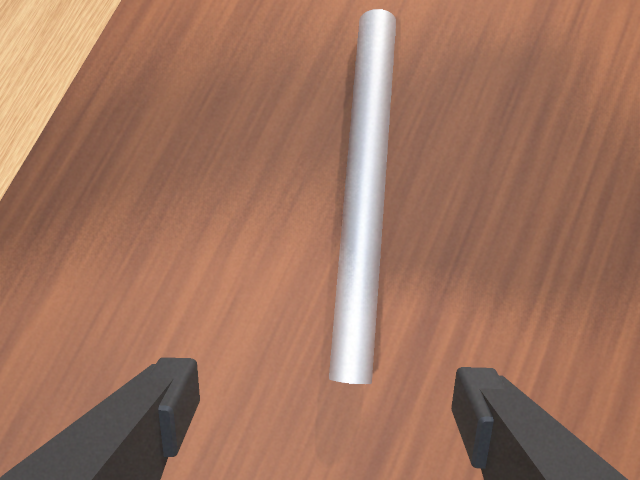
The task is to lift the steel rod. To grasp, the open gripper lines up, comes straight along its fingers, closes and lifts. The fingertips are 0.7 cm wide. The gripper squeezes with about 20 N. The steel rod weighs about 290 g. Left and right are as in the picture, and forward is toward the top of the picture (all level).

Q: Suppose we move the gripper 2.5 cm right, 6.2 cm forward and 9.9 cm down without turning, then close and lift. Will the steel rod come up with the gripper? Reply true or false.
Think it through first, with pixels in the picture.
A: Open fingertips: (328, 205) and (440, 207)
Their height above the table: 0.8 cm
Way in: clear.
The fingers overlap it by 1.3 cm from their tips.
Width at the pads: 1.6 cm
Once gripped, the pads press on it head-on.
Weight: about 290 g
Center of mass: (364, 187)
The pads can hold that.
Answer: true

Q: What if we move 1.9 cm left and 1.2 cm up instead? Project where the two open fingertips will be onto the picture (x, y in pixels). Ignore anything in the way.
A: (65, 388) and (356, 398)

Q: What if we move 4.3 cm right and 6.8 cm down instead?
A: (381, 357) and (525, 362)
